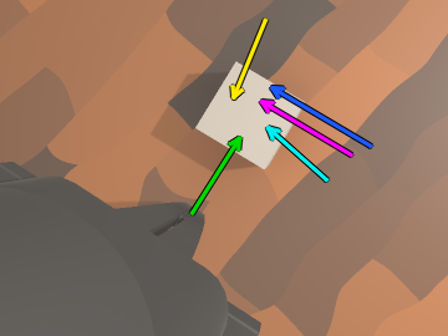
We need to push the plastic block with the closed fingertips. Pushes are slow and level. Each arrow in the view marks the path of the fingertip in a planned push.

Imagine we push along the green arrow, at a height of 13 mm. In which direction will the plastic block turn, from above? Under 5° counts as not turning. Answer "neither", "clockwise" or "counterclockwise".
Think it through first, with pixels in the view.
The push goes from (192, 213) to (239, 138).
In the view, it goes mostly up.
The center of mass is at (253, 116).
The push's line passes through the center of mass.
Pushing up, through the center of mass, slides it with almost no turn.
Answer: neither
